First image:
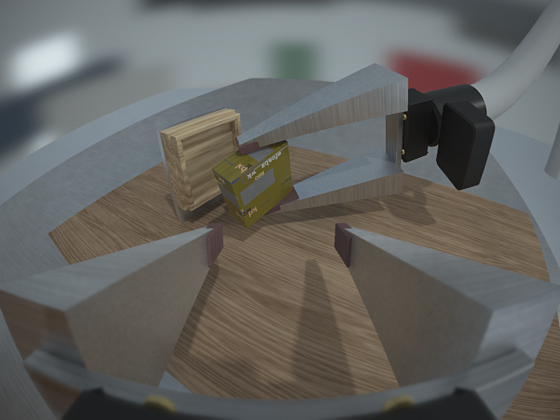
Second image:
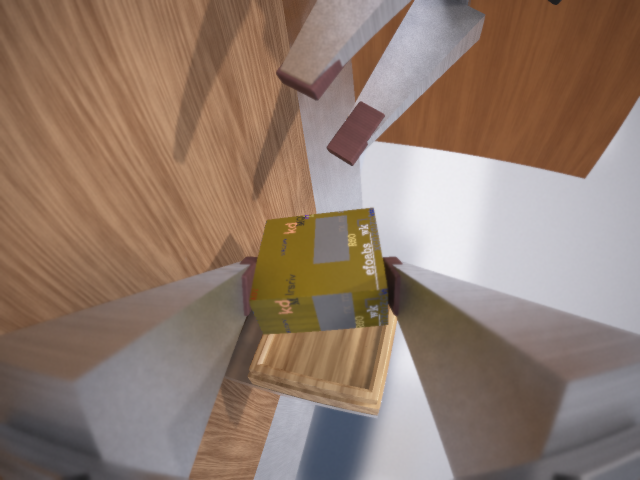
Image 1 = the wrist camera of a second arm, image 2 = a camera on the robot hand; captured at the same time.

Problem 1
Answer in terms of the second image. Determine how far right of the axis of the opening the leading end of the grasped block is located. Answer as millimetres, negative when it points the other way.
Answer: 0
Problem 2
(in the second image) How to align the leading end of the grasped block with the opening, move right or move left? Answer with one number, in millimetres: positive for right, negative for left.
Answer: 0
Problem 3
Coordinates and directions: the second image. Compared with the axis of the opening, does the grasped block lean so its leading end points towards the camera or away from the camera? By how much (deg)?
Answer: towards, 9°
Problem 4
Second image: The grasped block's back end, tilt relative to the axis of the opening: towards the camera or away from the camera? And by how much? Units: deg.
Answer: away, 9°
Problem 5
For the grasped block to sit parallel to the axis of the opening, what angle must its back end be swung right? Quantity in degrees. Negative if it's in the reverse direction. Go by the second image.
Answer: 5
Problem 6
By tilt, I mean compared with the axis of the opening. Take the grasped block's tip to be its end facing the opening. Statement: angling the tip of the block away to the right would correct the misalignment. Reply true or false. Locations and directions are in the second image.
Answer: false
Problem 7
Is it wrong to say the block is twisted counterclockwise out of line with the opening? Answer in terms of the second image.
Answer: No
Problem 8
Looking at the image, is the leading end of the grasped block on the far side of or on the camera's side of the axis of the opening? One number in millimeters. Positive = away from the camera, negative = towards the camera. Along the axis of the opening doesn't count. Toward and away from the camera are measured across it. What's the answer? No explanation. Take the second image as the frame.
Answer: 1
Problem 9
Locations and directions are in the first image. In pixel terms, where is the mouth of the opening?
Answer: (215, 161)
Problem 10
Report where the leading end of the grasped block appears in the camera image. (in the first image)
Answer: (247, 174)
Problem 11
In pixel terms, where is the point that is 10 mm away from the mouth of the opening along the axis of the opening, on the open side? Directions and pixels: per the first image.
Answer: (223, 163)
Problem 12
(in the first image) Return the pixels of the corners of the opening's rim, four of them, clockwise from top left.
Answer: (182, 141), (236, 121), (241, 176), (195, 203)
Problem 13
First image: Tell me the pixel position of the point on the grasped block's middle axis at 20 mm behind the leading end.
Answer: (264, 185)
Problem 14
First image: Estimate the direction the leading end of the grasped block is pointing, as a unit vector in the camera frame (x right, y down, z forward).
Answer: [-0.70, -0.50, 0.50]
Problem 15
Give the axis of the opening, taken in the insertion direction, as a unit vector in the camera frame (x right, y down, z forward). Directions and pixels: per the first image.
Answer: [-0.79, -0.34, 0.51]
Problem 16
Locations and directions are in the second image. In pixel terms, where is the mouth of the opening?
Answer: (328, 328)
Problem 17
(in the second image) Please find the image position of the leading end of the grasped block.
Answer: (325, 285)
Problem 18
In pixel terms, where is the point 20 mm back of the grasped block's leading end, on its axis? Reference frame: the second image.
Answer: (318, 251)
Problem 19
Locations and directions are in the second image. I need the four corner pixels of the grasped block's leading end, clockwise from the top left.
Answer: (276, 253), (376, 242), (388, 324), (263, 334)
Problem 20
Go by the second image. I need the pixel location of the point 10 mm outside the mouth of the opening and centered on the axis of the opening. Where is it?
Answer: (327, 319)
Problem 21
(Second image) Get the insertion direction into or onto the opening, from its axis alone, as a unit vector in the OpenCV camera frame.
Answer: [0.06, 0.68, 0.73]
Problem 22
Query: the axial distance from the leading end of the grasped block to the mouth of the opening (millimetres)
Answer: 40 mm
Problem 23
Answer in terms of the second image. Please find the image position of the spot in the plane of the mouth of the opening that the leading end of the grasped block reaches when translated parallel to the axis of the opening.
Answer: (329, 326)
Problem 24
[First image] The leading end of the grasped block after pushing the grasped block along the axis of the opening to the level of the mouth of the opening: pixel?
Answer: (214, 161)
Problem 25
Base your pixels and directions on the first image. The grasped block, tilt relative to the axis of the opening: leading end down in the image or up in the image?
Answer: up
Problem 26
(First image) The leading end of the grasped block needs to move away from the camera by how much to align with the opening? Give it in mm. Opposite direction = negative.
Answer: 1
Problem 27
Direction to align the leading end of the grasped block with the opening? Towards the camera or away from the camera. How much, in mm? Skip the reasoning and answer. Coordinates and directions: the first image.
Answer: away, 1 mm
